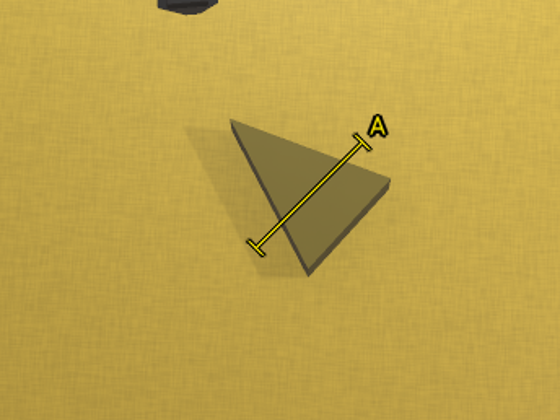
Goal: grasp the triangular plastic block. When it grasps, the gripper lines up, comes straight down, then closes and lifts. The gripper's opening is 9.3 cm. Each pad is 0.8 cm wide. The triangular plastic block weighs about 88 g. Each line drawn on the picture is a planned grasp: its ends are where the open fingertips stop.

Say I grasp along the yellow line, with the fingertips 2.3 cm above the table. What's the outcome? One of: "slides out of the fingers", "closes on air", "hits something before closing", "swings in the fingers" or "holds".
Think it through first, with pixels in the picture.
Open fingertips: (255, 248) and (362, 142)
Way in: clear.
The fingers overlap it by 0.3 cm from their tips.
Width at the pads: 5.4 cm
Once gripped, the pads press on it about 20° from head-on.
Weight: about 88 g
Center of mass: (309, 193), 0.2 cm horizontally from the middle of where it's gripped
The pads can hold that.
Answer: holds
